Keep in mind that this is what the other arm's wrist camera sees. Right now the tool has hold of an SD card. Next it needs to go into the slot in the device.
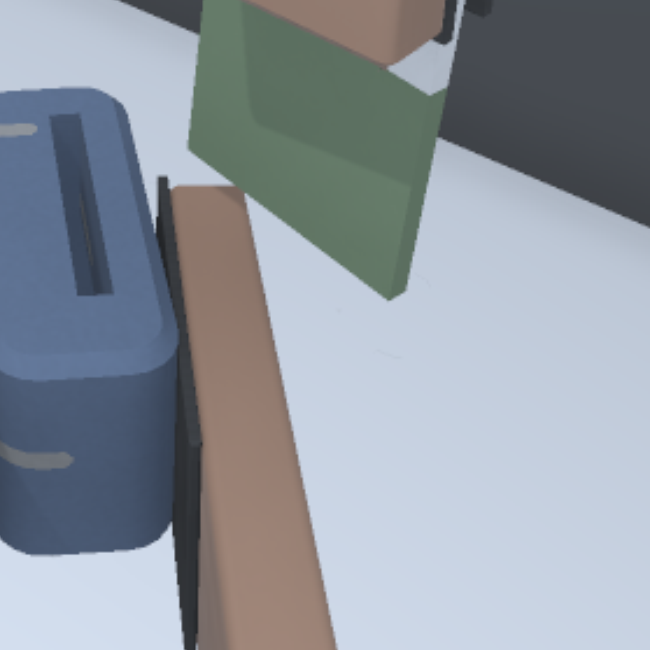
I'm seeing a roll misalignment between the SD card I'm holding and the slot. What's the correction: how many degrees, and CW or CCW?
33° CW
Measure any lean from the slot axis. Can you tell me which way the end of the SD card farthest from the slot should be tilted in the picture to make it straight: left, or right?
Left
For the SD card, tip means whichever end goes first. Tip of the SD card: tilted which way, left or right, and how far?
3° to the left
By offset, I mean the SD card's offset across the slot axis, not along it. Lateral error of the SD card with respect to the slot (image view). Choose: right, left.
Right
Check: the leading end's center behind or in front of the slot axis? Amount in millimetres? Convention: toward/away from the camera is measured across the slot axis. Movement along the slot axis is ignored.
1.5 mm in front
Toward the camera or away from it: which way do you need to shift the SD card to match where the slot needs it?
Away
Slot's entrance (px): (78, 197)
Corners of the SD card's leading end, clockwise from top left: (186, 150), (203, 143), (405, 293), (388, 303)
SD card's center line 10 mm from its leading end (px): (303, 125)
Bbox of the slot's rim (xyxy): [48, 113, 113, 296]
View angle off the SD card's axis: 51°
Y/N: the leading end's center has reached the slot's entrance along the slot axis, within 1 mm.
Yes
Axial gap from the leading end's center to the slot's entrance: 0.6 mm
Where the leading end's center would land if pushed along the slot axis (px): (289, 222)
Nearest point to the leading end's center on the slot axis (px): (78, 192)
